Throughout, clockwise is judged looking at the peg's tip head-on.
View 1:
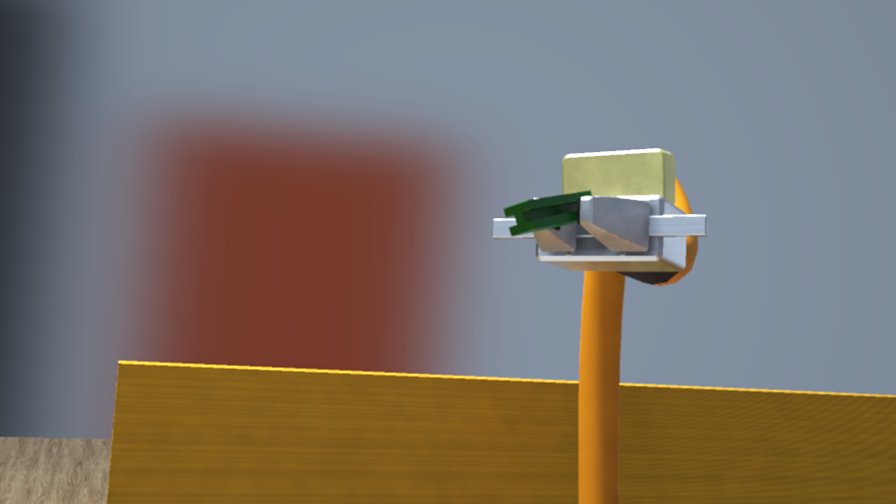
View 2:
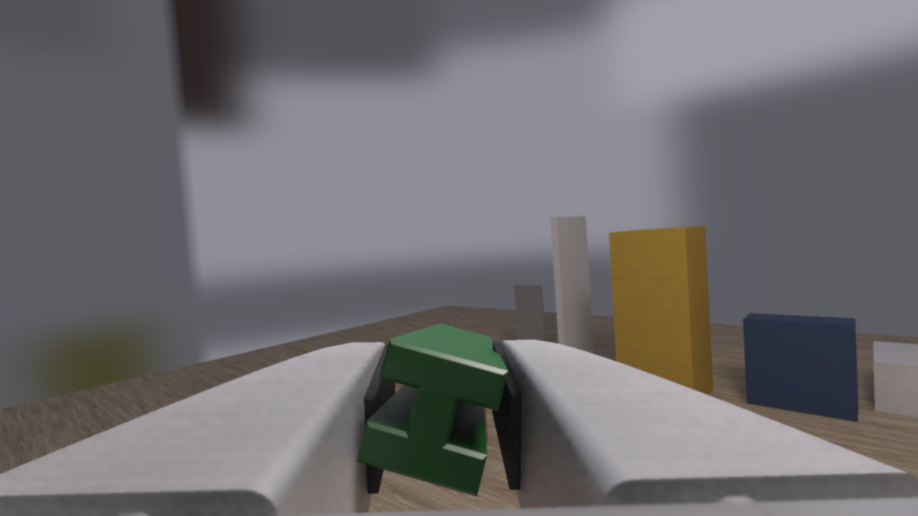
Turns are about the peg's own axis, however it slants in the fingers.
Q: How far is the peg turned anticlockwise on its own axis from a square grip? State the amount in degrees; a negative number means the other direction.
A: 15
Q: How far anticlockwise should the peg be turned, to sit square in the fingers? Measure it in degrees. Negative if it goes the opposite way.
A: -15
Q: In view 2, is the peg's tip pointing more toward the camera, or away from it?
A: Away
